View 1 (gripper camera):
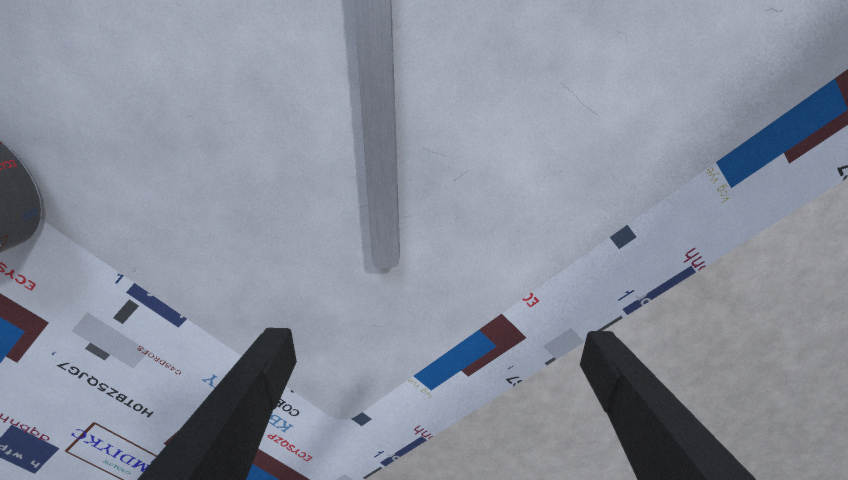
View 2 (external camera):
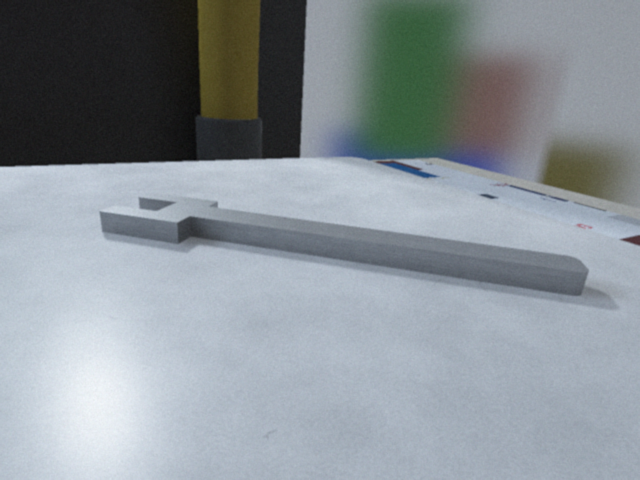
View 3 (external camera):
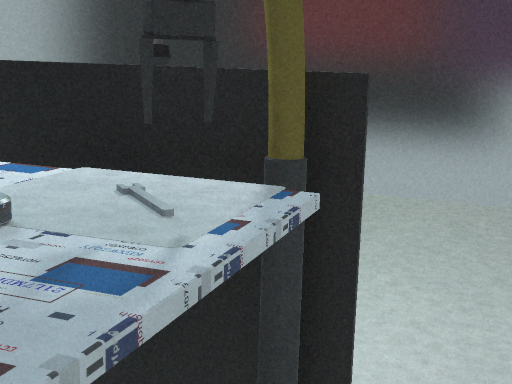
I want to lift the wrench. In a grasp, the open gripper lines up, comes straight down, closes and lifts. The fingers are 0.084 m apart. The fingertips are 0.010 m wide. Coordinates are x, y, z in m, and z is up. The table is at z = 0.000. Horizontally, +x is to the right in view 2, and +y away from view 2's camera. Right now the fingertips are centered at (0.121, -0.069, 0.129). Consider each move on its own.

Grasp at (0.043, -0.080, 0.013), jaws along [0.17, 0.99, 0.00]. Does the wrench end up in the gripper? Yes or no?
No

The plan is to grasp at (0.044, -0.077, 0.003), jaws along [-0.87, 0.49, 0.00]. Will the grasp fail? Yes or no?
Yes

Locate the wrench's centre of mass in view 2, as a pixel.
(307, 236)

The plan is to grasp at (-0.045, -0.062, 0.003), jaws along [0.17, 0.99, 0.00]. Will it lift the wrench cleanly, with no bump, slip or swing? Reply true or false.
false
